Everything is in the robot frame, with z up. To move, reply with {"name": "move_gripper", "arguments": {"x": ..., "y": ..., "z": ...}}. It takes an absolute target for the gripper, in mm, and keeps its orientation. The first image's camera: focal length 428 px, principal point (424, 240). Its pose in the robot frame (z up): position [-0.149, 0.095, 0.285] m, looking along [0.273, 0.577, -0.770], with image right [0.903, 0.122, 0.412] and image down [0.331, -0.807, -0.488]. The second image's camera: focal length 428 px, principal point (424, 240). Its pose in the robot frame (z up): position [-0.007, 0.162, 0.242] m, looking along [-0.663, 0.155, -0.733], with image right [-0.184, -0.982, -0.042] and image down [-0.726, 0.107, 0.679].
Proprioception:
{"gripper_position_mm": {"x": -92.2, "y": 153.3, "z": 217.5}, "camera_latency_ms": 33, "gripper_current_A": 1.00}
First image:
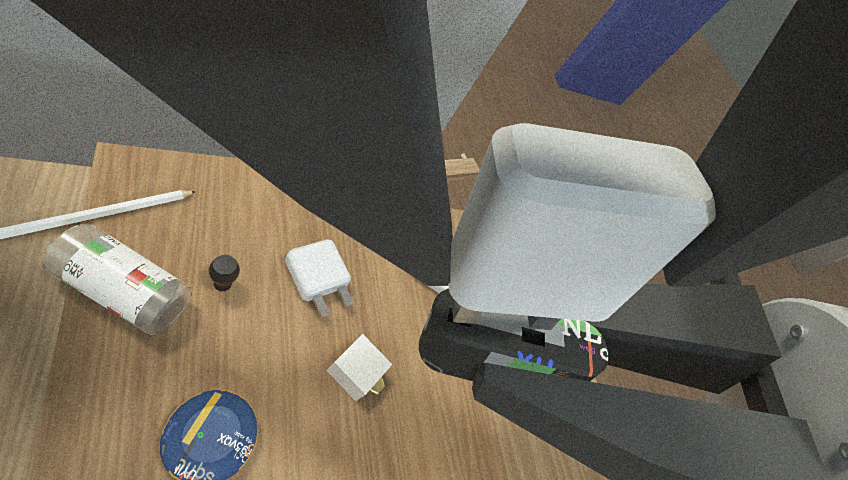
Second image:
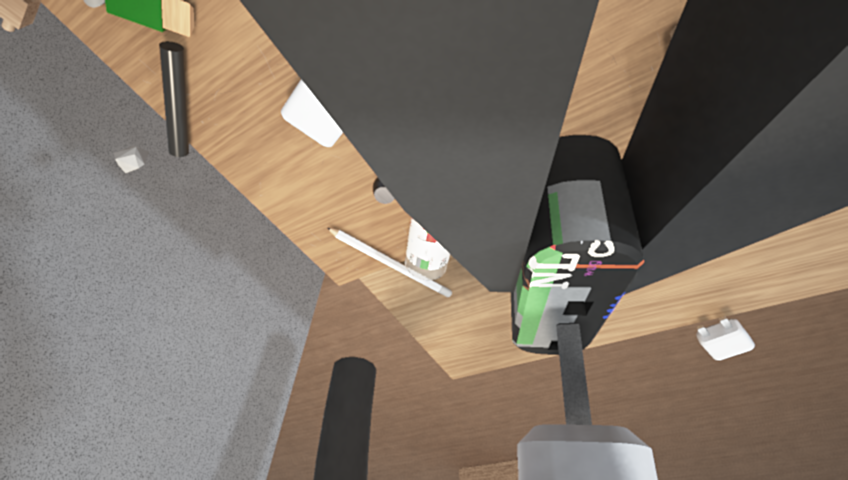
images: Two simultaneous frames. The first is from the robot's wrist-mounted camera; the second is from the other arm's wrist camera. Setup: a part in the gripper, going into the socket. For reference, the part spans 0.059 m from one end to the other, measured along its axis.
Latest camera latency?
33 ms
